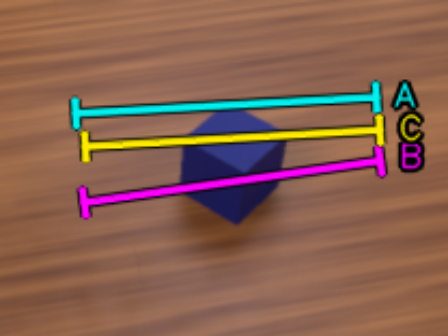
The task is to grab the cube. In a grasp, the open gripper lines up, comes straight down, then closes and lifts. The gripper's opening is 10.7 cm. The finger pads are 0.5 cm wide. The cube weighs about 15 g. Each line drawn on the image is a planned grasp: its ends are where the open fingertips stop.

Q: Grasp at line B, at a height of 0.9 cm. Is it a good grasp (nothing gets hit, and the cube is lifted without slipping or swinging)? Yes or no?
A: Yes
